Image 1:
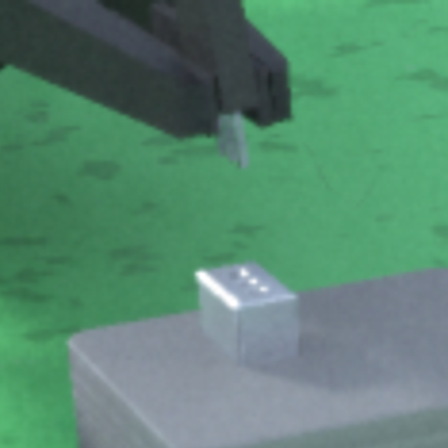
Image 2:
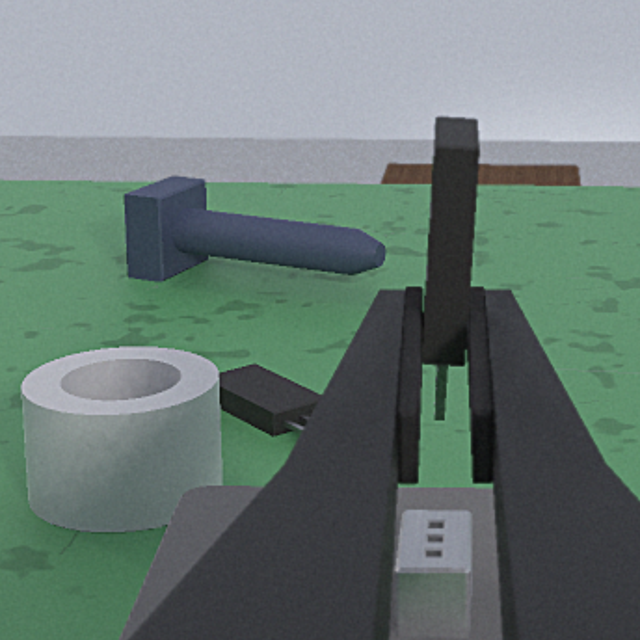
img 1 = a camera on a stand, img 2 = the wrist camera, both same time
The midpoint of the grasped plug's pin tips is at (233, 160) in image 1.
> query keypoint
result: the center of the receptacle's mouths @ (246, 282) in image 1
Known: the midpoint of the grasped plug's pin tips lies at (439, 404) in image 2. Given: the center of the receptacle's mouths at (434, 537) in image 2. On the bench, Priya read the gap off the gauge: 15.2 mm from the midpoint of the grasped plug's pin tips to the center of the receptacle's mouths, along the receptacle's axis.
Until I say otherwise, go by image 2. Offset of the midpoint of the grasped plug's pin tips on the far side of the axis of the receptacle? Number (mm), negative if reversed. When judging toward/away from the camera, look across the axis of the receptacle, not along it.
+0.5
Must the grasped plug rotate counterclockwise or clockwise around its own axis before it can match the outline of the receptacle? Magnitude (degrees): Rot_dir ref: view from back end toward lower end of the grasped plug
Clockwise, 2°
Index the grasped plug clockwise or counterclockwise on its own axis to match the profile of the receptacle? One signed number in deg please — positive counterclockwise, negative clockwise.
-2
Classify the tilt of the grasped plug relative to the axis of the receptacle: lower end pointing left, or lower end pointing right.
Left
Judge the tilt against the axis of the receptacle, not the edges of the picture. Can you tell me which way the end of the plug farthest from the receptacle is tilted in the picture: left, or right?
Right
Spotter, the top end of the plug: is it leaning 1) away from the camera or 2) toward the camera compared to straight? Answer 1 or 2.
2
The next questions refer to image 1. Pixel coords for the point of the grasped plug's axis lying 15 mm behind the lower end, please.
(213, 34)
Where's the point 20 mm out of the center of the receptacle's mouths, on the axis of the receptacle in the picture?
(233, 118)
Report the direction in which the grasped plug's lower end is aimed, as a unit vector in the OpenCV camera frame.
[0.13, 0.88, 0.46]
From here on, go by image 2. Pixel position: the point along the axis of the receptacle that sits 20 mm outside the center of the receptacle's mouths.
(434, 363)
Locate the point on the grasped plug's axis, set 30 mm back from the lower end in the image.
(456, 134)
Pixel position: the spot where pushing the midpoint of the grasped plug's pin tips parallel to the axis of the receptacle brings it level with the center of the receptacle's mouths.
(440, 535)
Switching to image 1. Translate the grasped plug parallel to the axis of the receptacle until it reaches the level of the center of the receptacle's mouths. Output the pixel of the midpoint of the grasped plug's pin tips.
(243, 284)
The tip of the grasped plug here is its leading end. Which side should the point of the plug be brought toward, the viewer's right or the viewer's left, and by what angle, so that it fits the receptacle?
The viewer's left, 4°
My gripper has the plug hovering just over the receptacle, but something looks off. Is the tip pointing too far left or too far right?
Too far right.
